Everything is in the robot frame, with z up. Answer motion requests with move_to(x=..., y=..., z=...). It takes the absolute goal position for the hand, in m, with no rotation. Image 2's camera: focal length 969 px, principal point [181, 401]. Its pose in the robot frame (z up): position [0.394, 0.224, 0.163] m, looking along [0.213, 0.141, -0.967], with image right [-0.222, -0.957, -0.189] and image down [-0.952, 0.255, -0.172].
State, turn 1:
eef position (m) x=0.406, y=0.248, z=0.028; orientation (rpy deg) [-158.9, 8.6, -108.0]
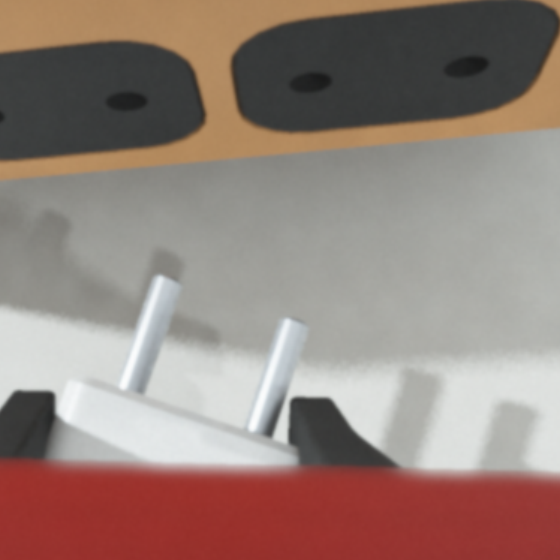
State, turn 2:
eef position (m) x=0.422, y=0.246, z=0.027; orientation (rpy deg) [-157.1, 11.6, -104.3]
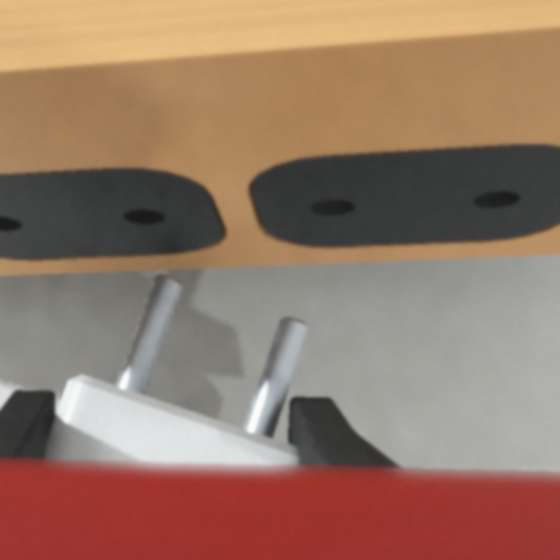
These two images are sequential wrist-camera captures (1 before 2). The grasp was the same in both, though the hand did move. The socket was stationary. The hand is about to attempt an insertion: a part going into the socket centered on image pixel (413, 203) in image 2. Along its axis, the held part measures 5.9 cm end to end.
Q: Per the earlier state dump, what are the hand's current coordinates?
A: x=0.422, y=0.246, z=0.027
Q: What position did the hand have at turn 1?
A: x=0.406, y=0.248, z=0.028
